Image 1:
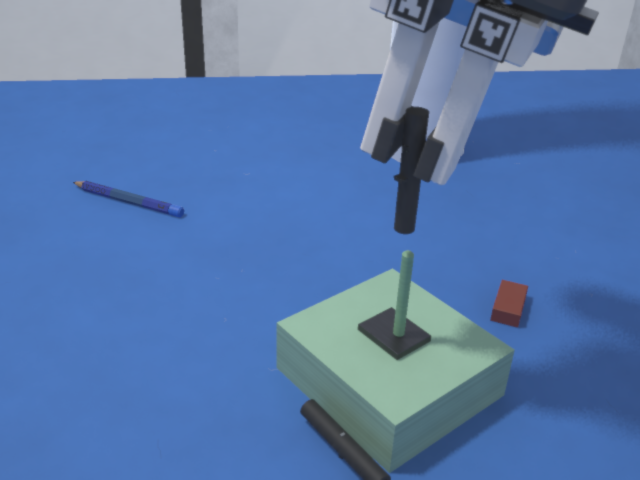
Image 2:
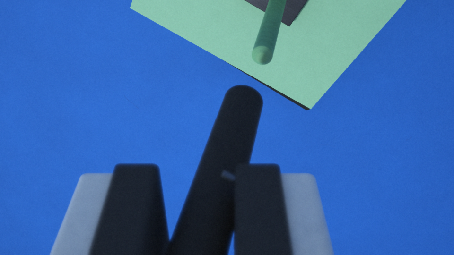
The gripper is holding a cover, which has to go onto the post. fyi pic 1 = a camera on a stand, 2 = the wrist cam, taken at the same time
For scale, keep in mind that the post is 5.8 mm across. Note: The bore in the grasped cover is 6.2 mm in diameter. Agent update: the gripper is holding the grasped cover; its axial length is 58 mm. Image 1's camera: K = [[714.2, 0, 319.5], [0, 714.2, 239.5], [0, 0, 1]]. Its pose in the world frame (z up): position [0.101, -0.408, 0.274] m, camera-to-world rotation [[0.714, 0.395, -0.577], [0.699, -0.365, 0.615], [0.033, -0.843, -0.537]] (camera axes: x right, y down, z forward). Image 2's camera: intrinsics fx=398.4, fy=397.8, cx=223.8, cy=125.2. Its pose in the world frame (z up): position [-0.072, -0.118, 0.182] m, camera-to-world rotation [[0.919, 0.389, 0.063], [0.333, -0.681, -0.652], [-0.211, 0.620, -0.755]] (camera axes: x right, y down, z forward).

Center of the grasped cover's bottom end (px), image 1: (404, 229)
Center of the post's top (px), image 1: (408, 252)
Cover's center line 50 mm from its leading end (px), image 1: (415, 128)
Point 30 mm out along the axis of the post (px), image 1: (414, 196)
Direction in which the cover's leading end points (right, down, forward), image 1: [-0.03, 0.84, 0.54]
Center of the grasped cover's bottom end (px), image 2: (243, 100)
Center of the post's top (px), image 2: (261, 57)
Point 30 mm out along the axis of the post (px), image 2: (241, 127)
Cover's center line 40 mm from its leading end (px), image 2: (203, 233)
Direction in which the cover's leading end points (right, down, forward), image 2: [0.21, -0.62, 0.76]
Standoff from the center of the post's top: 14.5 mm
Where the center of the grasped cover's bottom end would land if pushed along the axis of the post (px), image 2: (252, 70)
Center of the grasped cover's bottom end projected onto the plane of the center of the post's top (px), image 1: (401, 255)
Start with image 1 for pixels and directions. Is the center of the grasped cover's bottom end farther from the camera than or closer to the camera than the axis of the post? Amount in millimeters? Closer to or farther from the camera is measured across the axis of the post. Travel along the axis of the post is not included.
Closer, 3.6 mm
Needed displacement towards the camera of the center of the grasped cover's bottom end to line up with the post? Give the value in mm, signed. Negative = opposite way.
-3.6
